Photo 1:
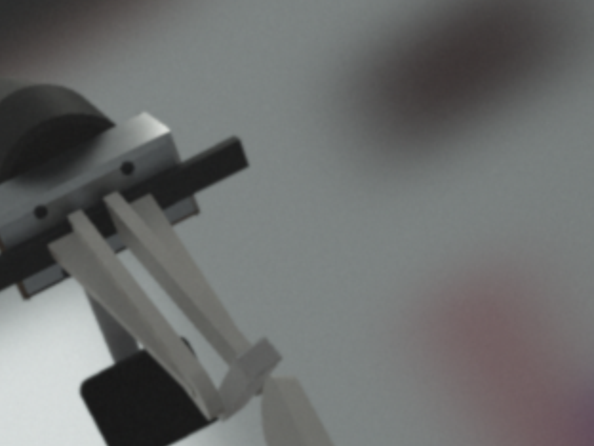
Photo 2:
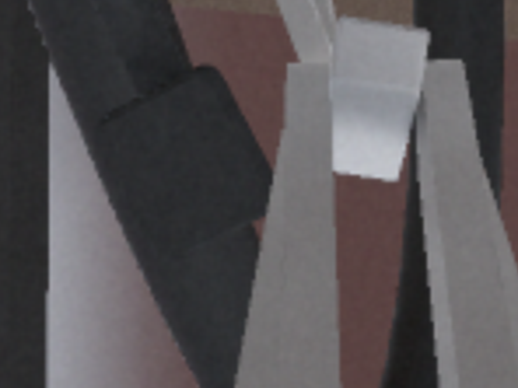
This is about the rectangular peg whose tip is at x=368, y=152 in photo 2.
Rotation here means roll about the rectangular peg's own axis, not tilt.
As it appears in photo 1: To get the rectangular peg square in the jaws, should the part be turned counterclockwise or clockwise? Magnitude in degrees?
clockwise, 10°
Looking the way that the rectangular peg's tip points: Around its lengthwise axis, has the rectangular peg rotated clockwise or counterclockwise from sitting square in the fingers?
clockwise
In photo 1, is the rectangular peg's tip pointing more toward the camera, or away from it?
toward
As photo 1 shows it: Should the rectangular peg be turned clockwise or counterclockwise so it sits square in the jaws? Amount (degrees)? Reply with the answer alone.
clockwise, 10°
